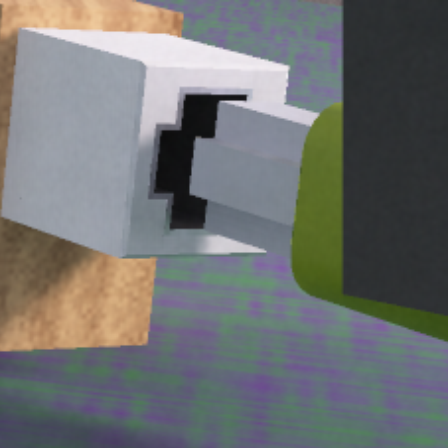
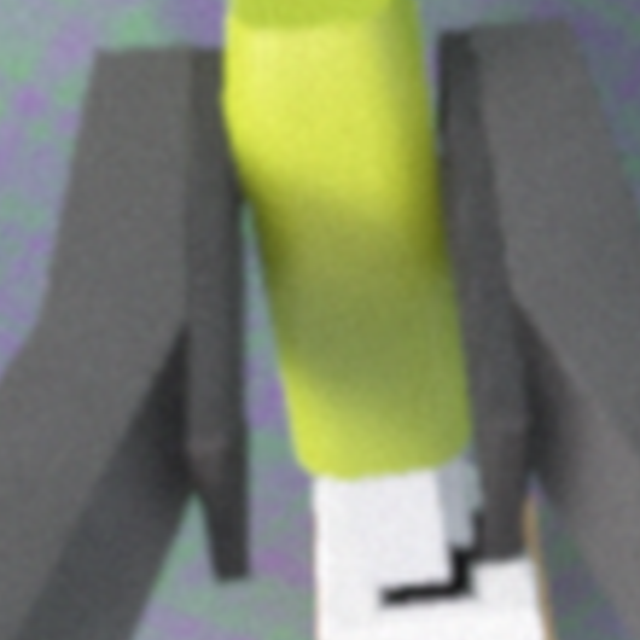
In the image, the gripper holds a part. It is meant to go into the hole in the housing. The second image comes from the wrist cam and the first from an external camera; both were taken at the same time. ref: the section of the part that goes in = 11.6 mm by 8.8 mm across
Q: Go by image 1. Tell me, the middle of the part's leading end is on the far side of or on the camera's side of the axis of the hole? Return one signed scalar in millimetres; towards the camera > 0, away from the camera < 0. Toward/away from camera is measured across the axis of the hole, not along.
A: -1.5

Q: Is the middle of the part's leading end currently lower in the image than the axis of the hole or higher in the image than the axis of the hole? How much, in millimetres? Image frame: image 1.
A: 0.5 mm higher

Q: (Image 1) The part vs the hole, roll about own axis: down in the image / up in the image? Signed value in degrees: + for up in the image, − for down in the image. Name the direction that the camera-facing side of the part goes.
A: 0

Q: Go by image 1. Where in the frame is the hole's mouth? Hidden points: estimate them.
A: (208,162)

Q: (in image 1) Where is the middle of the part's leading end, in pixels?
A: (238,165)

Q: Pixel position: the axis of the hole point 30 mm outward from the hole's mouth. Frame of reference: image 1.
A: (432,230)

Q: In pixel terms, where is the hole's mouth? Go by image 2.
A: (423,544)

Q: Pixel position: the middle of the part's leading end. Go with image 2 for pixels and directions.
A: (401,529)

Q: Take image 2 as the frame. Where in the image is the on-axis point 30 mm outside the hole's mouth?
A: (387,272)

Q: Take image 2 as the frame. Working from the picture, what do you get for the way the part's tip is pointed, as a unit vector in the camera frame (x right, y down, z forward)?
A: [0.12, 0.85, 0.51]

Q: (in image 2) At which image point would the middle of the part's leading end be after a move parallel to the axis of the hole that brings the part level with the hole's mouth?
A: (404,547)

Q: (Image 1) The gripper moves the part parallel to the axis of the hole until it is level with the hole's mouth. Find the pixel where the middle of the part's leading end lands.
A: (221,160)
